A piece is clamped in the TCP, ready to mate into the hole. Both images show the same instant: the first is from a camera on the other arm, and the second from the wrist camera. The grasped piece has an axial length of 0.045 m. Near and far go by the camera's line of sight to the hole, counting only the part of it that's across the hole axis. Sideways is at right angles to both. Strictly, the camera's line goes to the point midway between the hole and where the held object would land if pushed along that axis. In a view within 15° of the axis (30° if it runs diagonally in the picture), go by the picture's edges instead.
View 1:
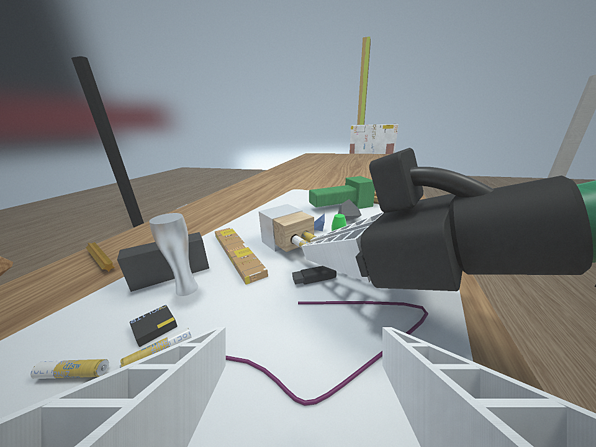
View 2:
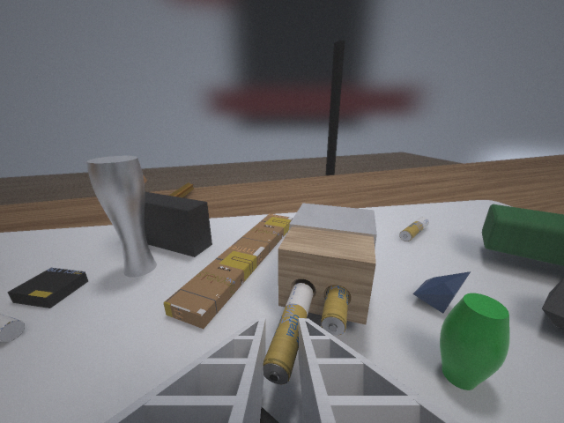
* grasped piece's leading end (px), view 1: [295, 239]
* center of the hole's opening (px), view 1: [294, 239]
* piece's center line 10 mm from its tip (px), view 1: [299, 242]
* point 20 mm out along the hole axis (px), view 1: [304, 244]
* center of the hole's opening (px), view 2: [303, 289]
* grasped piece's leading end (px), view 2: [302, 291]
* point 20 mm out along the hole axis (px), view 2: [293, 319]
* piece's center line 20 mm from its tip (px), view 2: [292, 321]
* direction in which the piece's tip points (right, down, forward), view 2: [0.29, -0.36, 0.89]
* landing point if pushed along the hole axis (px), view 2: [303, 289]
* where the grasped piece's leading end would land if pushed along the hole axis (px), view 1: [294, 239]
